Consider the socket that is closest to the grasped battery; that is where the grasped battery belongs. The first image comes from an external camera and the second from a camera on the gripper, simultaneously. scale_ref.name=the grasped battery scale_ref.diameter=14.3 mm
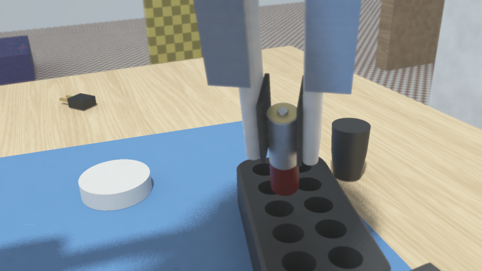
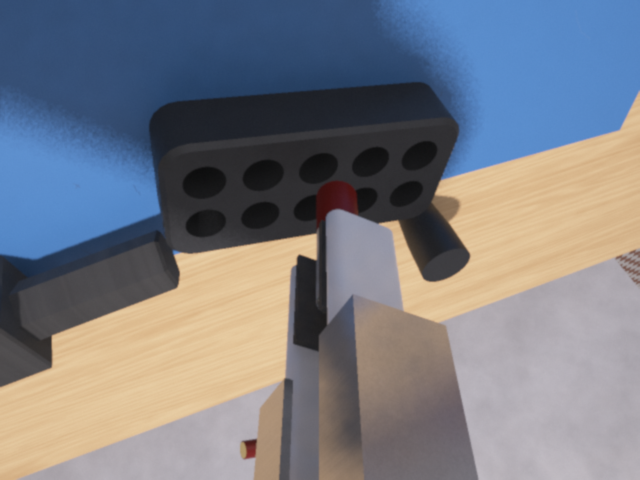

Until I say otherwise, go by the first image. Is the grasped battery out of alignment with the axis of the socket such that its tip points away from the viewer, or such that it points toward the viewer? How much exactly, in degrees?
20° away
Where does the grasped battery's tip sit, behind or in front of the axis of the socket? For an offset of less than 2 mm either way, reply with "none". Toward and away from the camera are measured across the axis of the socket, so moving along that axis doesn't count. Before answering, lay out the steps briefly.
The first image: tip at (284, 185), socket at (279, 208)
The second image: tip at (336, 195), socket at (318, 168)
Let g be the gap along the axis, d the offset away from the first image's camera, and s the offset to the right in the first image
s ≈ 2.7 mm
In the first image it looks 11.7 mm out along the axis: 0.83 g + 0.56 d = 11.7
In the second image it looks 1.7 mm across the axis (right is positive): 0.79 d - 0.62 s = 1.7
Solving: g = 11.2 mm, d = 4.3 mm
=> Behind
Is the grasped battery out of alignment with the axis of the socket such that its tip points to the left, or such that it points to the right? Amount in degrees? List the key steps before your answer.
Tip at (284, 185)
50 mm back along its center line: (282, 112)
If it were straight, that would be at (286, 92)
The difference has a component of 3.4 px to the left
At about 2.24 px/mm, that's 3.4 / 2.24 = 1.5 mm
Its back end leans asin(1.5 / 50) = 2° that way, so its tip points to the right
=> 2° right
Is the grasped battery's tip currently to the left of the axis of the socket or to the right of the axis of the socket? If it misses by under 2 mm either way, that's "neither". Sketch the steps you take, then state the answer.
Tip at (284, 185), socket at (279, 208)
Gap along the axis ≈ 11.2 mm
Pushed straight in, it lands at (284, 203)
Its miss has a component of 5.3 px to the right
Scale that way ≈ 1.94 px/mm
Offset = 5.3 / 1.94 = 2.7 mm
=> Right
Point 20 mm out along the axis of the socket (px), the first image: (279, 174)
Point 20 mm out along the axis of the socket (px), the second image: (336, 207)
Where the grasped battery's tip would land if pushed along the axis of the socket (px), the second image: (326, 174)
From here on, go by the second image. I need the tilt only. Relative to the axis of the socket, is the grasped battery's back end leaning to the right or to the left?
Left
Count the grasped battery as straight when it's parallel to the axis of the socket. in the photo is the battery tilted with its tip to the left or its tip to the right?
right
